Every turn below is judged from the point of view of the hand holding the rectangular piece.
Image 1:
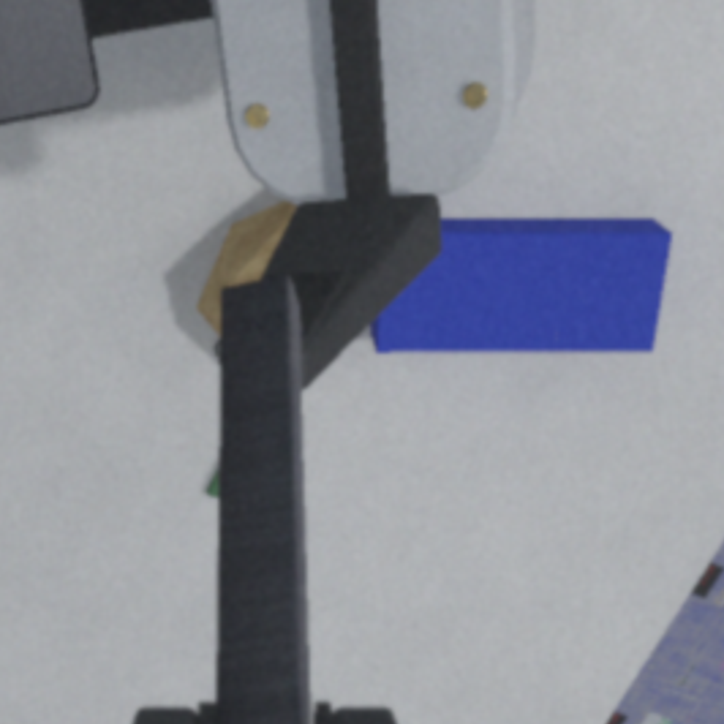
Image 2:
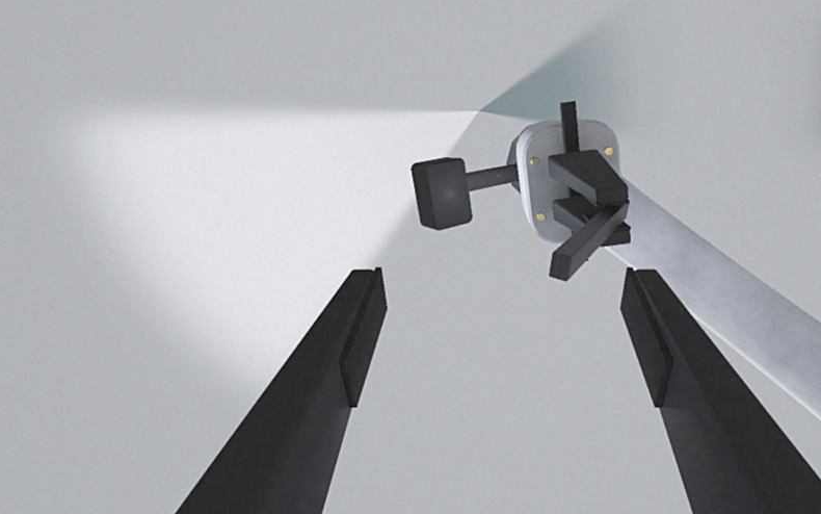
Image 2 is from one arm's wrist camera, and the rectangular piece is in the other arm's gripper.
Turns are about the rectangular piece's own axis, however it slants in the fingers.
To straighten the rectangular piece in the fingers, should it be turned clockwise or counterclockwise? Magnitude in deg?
clockwise, 15°
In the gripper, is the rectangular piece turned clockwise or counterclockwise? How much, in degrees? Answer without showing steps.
counterclockwise, 15°
